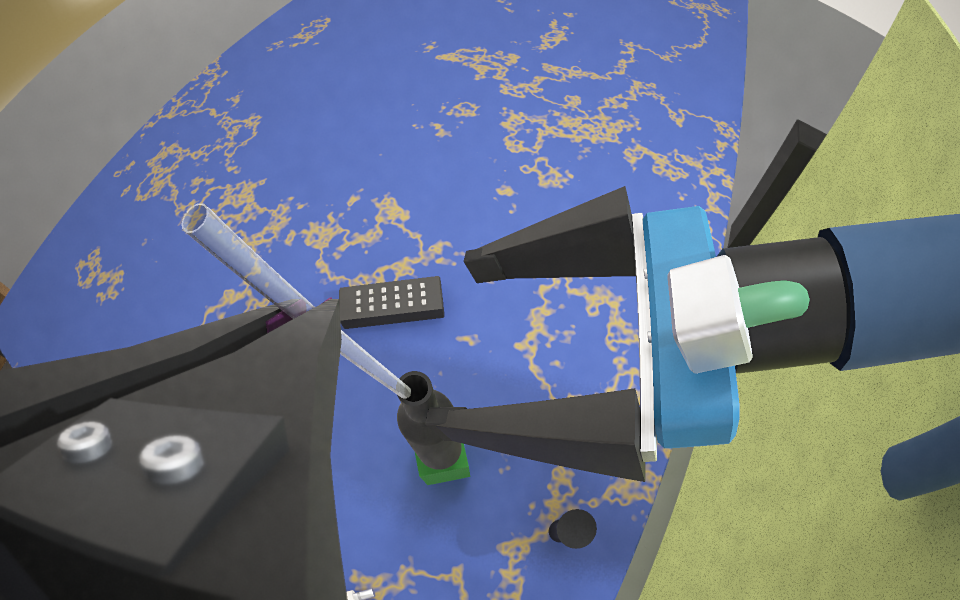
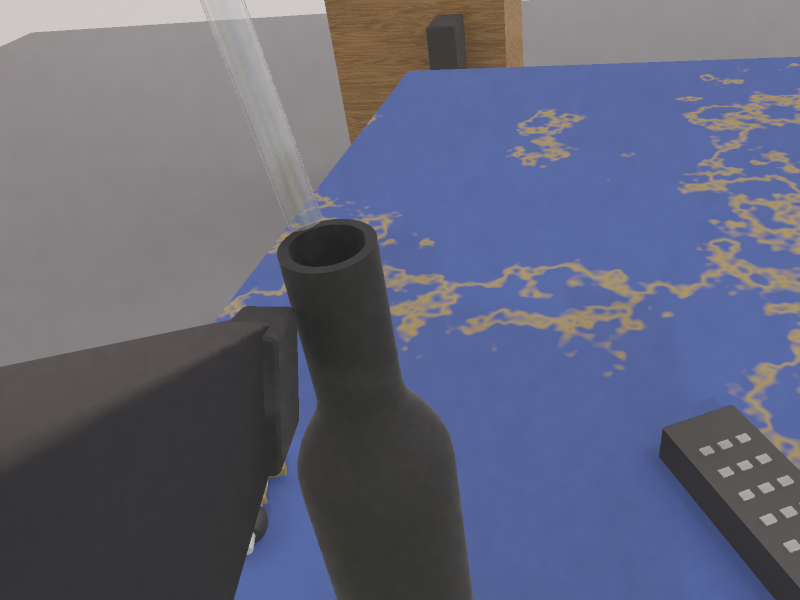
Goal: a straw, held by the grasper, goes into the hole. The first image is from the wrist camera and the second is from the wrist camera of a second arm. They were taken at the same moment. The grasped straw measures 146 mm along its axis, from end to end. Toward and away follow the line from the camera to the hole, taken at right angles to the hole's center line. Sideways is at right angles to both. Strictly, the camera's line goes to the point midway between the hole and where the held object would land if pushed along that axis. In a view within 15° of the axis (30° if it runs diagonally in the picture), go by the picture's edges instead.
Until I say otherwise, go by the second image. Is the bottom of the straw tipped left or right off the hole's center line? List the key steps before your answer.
Bottom at [305, 222]
30 mm back along its center line: [234, 32]
If it were straight, that would be at [259, 31]
The difference has a component of 25.0 px left
At about 7.34 px/mm, that's 25.0 / 7.34 = 3.4 mm
Its top leans asin(3.4 / 30) = 7° that way, so its bottom points right
=> Right

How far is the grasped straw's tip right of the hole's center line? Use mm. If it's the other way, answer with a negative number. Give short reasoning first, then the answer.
Bottom at [305, 222], hole at [327, 244]
Gap along the axis ≈ 2.7 mm
Pushed straight in, it lands at [309, 237]
Its miss has a component of 15.8 px left
Scale that way ≈ 6.23 px/mm
Offset = 15.8 / 6.23 = 2.5 mm
=> -2.5

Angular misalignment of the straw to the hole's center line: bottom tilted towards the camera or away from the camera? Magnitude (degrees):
Towards, 6°

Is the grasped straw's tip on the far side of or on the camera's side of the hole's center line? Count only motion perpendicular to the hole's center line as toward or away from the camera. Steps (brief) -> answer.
The second image: bottom at [305, 222], hole at [327, 244]
The first image: bottom at [404, 392], hole at [413, 388]
Let g be the gap along the axis, d the offset away from the second image's camera, and s the offset to the right in the second image
s ≈ -2.5 mm
In the second image it looks 4.2 mm out along the axis: 0.86 g + 0.5 d + 0.01 s = 4.2
In the first image it looks -4.3 mm across the axis (right is positive): -0.93 d + 0.36 s = -4.3
Solving: g = 2.8 mm, d = 3.7 mm
=> Far side

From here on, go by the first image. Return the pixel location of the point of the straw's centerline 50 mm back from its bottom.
[368, 364]

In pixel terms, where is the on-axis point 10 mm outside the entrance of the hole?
[410, 380]

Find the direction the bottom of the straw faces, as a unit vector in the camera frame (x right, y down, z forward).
[0.10, 0.37, 0.93]

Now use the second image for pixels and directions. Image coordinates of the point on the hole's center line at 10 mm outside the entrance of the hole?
[314, 188]

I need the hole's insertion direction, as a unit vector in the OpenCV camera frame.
[0.13, 0.80, 0.58]

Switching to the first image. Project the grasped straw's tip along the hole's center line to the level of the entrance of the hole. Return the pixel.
[405, 393]

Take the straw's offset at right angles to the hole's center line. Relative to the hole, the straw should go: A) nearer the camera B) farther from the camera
B

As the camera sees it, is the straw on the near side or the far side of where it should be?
the near side

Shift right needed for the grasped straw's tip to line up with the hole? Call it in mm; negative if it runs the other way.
4.4

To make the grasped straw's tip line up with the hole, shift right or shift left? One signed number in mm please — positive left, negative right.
-4.4
